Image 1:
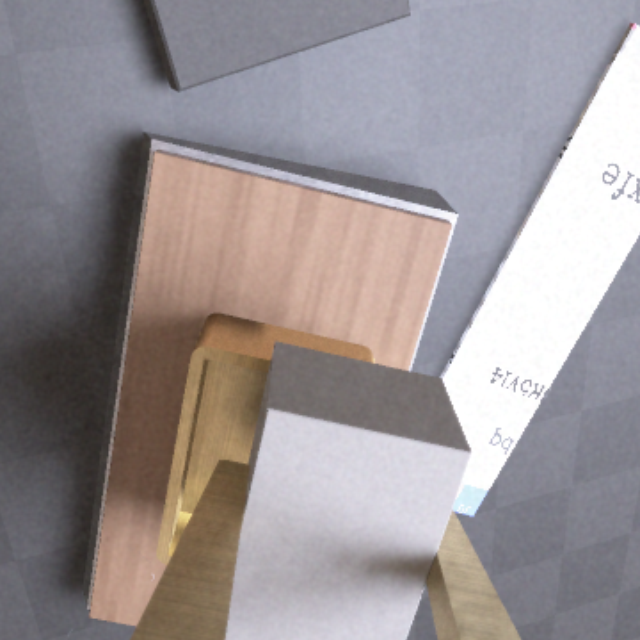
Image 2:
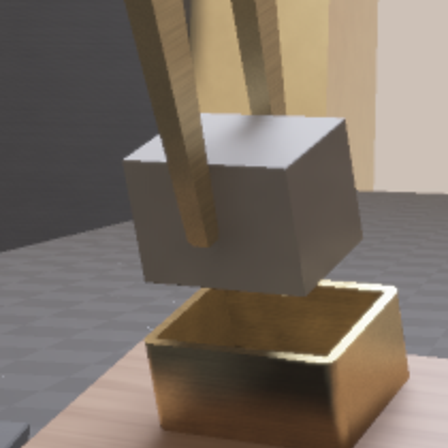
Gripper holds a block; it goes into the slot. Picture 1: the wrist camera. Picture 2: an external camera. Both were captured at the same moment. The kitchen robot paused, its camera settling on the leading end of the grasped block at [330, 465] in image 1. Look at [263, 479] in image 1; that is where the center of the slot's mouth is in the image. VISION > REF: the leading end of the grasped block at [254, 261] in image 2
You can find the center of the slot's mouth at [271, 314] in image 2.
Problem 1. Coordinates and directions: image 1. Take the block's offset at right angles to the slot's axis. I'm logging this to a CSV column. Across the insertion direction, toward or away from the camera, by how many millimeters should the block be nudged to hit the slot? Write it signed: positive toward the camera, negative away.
-7.0

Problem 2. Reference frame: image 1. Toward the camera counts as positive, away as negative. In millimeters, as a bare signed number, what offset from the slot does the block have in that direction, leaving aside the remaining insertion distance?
7.0

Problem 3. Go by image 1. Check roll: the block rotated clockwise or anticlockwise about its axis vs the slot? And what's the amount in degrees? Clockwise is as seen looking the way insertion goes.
0.0 deg

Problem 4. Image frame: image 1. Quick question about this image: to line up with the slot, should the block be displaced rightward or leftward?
It should be displaced leftward.

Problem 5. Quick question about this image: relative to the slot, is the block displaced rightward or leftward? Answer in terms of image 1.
It's displaced rightward.

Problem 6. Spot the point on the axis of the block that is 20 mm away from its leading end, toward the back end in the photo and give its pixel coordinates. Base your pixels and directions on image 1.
[333, 520]

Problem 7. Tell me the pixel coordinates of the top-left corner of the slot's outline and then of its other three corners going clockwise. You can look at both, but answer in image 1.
[204, 358], [368, 394], [315, 584], [167, 555]

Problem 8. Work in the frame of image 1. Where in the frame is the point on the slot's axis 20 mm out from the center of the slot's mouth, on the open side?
[257, 531]

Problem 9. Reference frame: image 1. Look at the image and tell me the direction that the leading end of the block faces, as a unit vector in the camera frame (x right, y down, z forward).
[0.00, -0.45, 0.89]

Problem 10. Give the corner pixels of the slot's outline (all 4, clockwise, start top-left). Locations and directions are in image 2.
[154, 338], [223, 276], [387, 291], [326, 357]

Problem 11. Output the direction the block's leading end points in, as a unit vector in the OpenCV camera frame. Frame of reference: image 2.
[0.15, 0.96, 0.24]

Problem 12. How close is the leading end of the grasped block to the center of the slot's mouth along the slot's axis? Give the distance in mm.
7.2 mm

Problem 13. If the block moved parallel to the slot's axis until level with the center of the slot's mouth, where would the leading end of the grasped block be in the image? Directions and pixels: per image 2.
[259, 289]

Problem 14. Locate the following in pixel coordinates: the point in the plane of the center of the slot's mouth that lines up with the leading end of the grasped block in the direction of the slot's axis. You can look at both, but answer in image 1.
[329, 449]
